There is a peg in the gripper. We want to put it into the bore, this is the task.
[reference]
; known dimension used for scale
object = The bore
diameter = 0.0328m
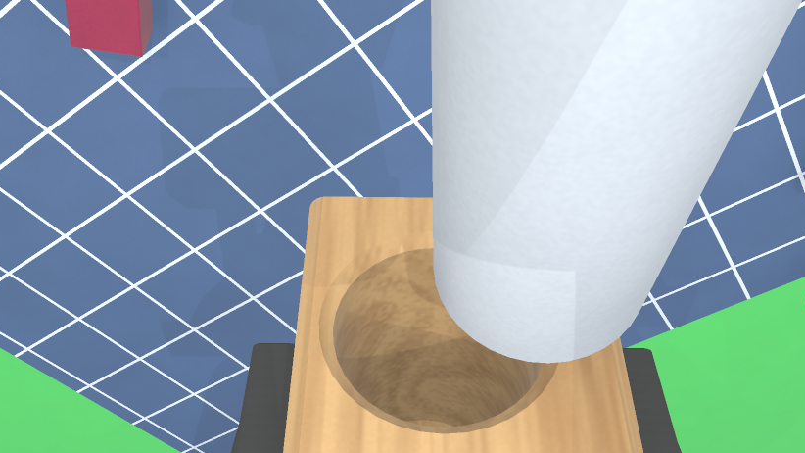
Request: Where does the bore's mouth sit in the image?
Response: [440, 322]
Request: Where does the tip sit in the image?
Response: [538, 265]
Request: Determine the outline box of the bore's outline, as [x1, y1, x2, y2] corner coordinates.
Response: [332, 240, 549, 419]
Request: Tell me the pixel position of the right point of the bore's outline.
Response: [548, 342]
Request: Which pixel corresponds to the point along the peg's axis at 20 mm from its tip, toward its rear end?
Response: [558, 182]
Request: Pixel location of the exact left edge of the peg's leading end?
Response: [435, 249]
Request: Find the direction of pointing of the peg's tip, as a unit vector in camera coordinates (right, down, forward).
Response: [0.06, 0.49, 0.87]
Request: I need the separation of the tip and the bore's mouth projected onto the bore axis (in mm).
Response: 9.3
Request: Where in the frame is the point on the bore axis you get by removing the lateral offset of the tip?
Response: [443, 285]
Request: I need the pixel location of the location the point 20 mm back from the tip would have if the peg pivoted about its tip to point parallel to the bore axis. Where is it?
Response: [564, 163]
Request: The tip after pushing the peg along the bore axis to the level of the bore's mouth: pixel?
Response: [529, 303]
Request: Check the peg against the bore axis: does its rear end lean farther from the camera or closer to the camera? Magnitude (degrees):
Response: 9° closer
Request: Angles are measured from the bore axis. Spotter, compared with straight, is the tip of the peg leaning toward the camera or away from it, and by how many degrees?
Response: Away from the camera, 9°
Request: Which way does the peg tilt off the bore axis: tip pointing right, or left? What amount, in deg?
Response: 1° right
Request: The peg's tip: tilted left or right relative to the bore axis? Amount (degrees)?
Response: 1° right
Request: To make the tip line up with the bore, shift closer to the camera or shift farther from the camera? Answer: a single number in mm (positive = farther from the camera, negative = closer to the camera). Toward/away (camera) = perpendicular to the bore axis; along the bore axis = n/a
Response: -6.5
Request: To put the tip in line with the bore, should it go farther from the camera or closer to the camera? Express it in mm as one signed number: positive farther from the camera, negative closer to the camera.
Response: -6.5
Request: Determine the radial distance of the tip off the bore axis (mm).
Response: 14.3
